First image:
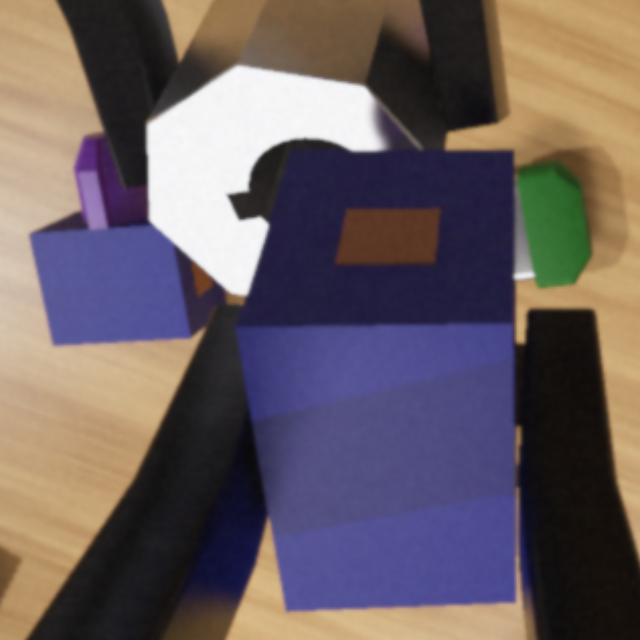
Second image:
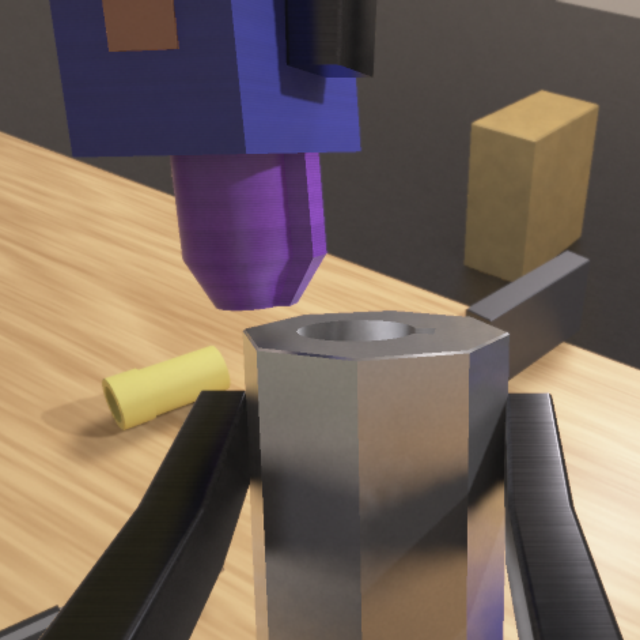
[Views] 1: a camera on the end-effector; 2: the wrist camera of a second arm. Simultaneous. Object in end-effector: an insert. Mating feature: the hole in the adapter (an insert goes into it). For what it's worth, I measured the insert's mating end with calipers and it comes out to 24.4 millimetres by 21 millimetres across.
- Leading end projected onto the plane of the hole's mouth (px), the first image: (429, 170)
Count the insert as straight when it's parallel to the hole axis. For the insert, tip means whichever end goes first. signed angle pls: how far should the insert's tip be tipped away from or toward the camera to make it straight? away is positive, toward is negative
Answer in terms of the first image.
-3.2°
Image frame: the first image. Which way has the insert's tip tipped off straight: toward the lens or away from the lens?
Away from the lens, by 3.2°.
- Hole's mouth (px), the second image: (357, 330)
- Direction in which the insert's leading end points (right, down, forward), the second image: [0.02, 0.97, 0.23]
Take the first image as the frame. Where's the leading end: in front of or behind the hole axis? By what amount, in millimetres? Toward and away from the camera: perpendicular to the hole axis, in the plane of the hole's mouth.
9.4 mm in front
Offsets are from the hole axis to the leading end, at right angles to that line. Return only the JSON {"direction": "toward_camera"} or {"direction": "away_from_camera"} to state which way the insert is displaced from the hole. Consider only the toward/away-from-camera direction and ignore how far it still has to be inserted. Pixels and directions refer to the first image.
{"direction": "toward_camera"}
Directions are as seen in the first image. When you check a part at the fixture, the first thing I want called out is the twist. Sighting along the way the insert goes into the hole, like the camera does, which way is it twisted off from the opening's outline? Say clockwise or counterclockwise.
clockwise
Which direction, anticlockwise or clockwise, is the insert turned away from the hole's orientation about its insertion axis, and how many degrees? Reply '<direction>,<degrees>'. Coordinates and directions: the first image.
clockwise,13.0
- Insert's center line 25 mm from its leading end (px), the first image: (414, 282)
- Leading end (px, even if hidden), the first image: (426, 186)
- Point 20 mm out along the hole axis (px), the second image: (355, 219)
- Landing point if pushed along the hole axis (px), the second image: (252, 329)
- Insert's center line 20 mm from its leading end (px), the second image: (239, 191)
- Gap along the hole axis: 4.6 mm
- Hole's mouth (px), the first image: (316, 193)
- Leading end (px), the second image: (251, 304)
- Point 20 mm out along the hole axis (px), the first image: (292, 271)
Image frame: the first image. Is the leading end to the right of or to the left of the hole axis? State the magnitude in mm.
16.2 mm right
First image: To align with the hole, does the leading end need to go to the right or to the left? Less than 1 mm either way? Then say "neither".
Left
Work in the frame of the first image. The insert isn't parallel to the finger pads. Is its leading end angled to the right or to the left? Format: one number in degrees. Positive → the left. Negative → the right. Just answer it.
2.1
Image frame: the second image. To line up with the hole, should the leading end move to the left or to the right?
Right
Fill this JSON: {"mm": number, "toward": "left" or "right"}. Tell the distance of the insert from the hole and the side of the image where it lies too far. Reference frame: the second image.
{"mm": 18.4, "toward": "left"}
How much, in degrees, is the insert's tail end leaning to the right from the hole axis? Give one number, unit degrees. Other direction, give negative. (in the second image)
-3.1
